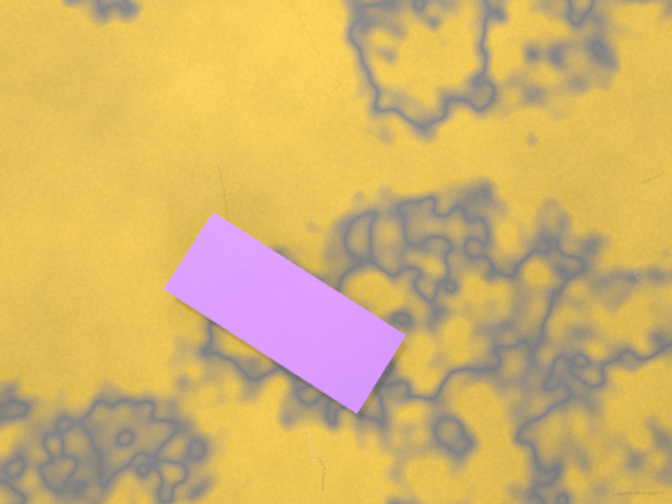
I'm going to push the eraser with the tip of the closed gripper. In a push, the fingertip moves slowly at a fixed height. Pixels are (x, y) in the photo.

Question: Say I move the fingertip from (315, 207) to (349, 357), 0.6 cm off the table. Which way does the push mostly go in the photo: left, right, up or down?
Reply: down

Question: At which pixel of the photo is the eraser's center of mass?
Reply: (284, 310)

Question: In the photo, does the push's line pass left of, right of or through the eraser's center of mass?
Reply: Right of it

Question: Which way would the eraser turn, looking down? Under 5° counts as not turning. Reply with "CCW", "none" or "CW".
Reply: CW
